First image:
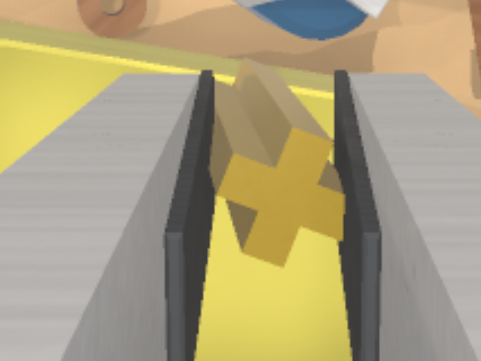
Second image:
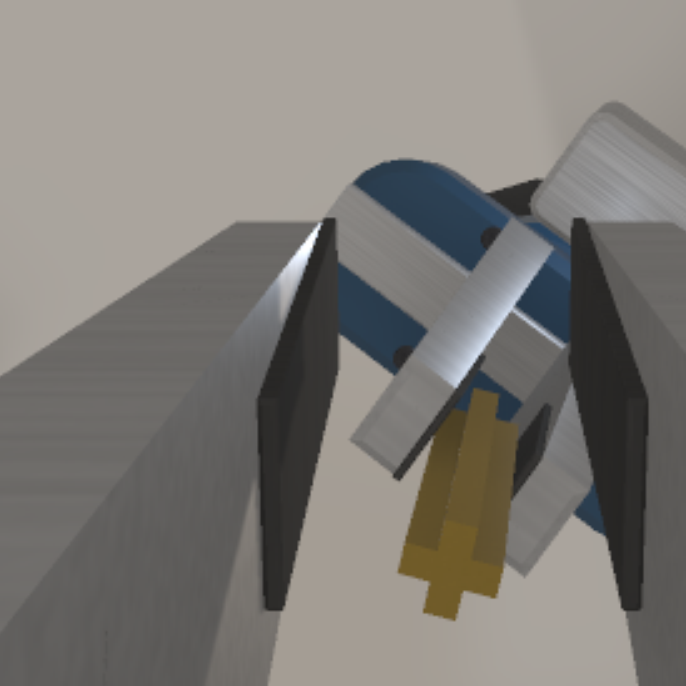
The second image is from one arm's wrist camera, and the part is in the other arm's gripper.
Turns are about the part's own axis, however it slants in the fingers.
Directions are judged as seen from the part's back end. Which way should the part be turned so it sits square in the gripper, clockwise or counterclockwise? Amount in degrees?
counterclockwise, 22°
